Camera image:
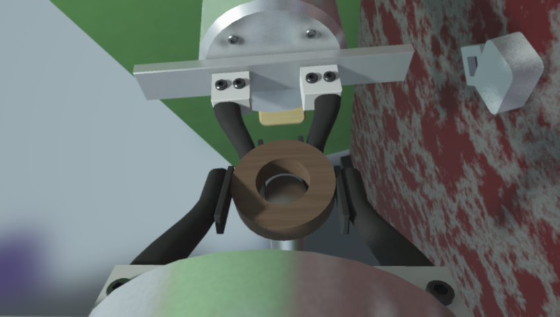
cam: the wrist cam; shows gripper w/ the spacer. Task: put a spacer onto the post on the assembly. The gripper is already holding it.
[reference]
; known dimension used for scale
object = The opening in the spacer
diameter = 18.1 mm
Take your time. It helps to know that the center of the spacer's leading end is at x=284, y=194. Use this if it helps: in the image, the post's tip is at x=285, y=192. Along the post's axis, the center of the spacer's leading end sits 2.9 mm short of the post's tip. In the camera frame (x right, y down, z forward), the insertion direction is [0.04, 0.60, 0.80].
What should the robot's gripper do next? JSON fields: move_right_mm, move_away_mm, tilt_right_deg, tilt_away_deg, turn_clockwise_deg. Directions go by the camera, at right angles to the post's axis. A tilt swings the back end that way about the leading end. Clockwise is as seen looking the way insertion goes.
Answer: {"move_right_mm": 0.2, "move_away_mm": 2.8, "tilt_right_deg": 3, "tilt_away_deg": 0, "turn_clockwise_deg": 0}

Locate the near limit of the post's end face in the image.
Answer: x=286, y=211

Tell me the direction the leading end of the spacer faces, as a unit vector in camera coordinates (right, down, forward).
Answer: [0.09, 0.60, 0.80]

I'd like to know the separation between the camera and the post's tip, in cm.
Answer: 13.7 cm

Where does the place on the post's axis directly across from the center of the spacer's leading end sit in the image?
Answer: x=285, y=188

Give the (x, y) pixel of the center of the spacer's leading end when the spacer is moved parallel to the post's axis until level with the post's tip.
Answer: x=285, y=199

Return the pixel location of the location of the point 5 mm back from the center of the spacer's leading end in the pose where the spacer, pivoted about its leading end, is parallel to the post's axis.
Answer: x=284, y=187
